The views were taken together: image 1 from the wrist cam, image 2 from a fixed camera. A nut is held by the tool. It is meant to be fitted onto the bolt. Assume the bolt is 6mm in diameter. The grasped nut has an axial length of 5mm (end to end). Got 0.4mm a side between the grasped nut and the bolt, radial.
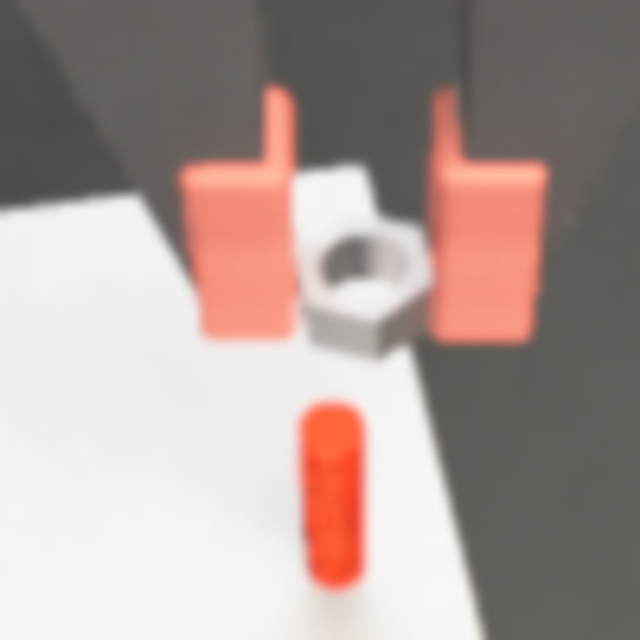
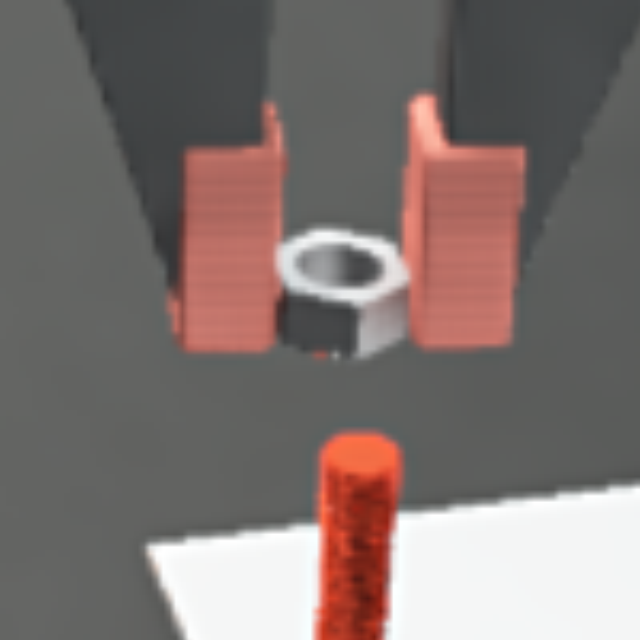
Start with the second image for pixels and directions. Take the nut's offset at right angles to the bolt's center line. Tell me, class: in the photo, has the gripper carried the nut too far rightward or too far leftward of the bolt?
It has carried it too far leftward.
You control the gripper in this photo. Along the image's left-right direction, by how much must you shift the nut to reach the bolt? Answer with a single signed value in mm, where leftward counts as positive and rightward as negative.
-3 mm
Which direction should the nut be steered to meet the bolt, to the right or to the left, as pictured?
It should be steered to the right.
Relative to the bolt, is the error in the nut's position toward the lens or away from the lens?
Toward the lens
